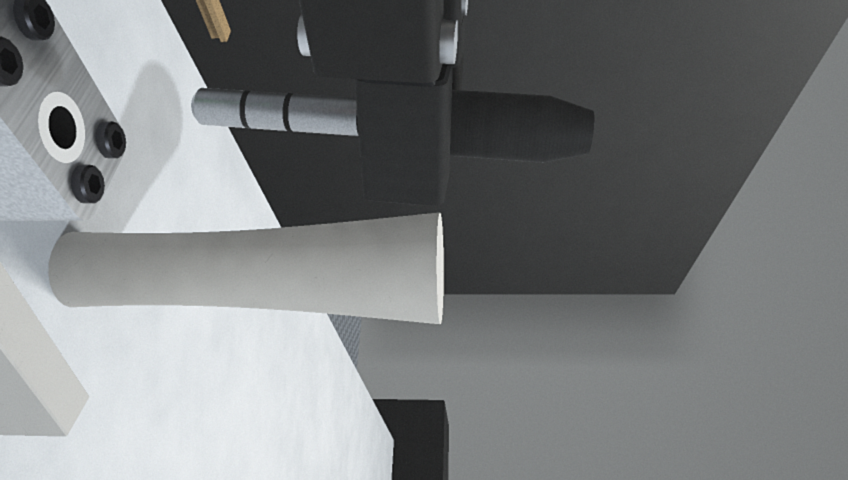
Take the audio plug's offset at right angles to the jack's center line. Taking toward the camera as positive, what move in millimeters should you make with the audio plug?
8.5 mm

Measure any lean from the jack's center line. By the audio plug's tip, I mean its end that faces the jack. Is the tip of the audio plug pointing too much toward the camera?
No

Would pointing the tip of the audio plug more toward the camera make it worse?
No

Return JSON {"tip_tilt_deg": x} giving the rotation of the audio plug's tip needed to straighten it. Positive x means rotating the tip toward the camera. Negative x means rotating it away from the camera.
{"tip_tilt_deg": 2}

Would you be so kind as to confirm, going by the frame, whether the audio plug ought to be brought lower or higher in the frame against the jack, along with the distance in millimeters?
Lower, 3.0 mm

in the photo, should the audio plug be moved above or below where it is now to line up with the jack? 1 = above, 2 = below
2

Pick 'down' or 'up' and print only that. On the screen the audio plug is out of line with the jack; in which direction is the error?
up

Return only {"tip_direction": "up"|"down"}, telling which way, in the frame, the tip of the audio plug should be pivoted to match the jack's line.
{"tip_direction": "down"}

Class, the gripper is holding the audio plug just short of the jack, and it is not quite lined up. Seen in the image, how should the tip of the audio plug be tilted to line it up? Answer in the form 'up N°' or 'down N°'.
down 5°
